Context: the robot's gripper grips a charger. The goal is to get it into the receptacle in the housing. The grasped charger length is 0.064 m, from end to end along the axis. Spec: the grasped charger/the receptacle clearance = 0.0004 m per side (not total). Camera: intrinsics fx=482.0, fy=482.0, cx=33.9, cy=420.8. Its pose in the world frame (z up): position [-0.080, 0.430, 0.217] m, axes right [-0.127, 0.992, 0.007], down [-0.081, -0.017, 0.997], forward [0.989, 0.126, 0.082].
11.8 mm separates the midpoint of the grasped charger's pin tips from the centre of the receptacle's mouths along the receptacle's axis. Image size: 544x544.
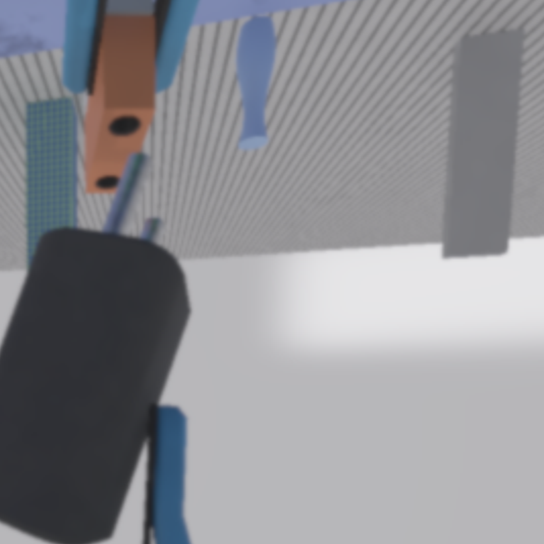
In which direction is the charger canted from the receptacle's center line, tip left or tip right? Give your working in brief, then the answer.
Tip at x=149, y=193
50 mm back along its center line: x=58, y=448
If it were straight, that would be at x=155, y=464
The difference has a component of 95.4 px left
At about 5.61 px/mm, that's 95.4 / 5.61 = 17.0 mm
Its back end leans asin(17.0 / 50) = 20° that way, so its tip points right
Answer: right
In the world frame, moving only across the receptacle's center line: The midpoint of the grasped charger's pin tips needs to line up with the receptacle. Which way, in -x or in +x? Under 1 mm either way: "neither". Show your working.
Move right ≈ -6.3 mm, along [-0.33, 0.94, -0.03]
Move away from the camera ≈ 6.9 mm, along [0.94, 0.33, 0.13]
x: -6.3 × -0.33 + 6.9 × 0.94 = 8.6 mm
Answer: +x
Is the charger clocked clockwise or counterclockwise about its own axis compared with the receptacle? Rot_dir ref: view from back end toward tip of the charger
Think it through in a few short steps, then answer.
Across its tip, its midline runs from x=138, y=191 to x=160, y=194
Matched to the receptacle, that would run from x=139, y=189 to x=160, y=196
So it's rolled about 23° counterclockwise
Answer: counterclockwise
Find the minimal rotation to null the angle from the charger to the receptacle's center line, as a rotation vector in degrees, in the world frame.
[-20, -3, -3]
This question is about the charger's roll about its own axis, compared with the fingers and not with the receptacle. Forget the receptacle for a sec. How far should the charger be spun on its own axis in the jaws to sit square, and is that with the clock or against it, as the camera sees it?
10 degrees with the clock
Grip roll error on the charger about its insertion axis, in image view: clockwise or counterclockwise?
counterclockwise
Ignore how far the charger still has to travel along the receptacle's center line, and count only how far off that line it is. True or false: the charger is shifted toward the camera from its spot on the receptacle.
True
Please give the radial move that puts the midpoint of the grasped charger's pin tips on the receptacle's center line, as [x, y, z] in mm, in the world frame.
[8.5, -3.7, 1.1]
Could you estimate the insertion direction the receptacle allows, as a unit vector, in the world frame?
[0.13, 0.02, -0.99]
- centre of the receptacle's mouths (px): x=115, y=157
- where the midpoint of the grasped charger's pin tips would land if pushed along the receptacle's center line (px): x=148, y=131
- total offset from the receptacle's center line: 9.3 mm
